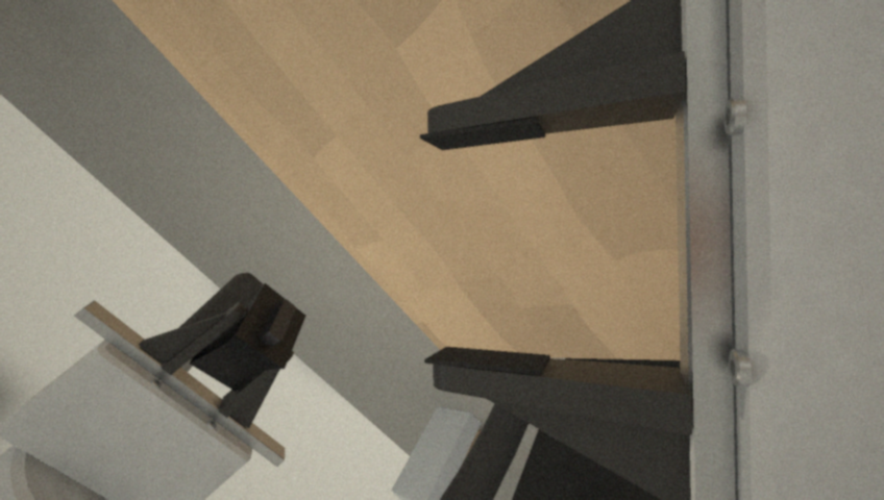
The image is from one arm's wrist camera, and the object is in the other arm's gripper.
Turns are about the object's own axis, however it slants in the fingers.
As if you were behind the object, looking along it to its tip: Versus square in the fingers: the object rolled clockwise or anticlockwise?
clockwise

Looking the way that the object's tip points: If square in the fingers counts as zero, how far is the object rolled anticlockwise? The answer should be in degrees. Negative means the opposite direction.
-7
